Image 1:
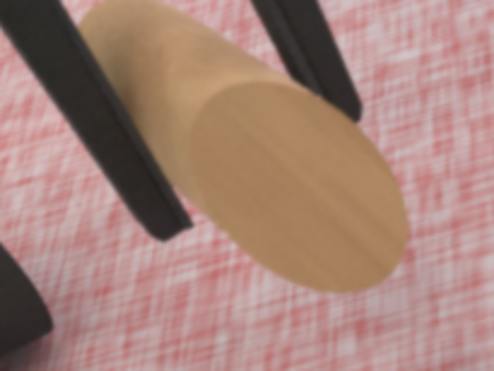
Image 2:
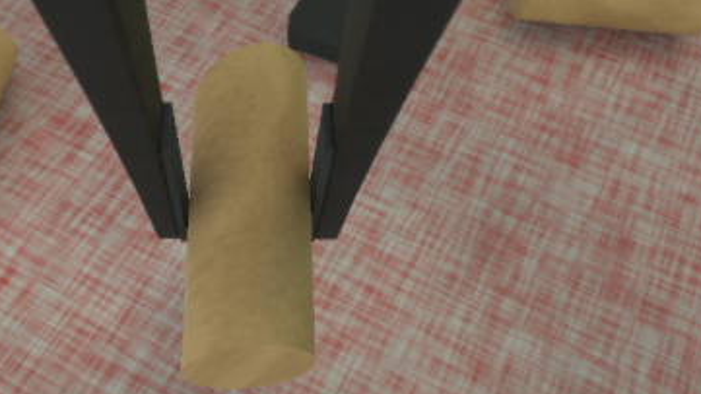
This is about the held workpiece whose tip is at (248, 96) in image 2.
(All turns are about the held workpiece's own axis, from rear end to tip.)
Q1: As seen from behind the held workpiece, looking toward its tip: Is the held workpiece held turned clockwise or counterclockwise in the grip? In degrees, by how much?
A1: 18° clockwise
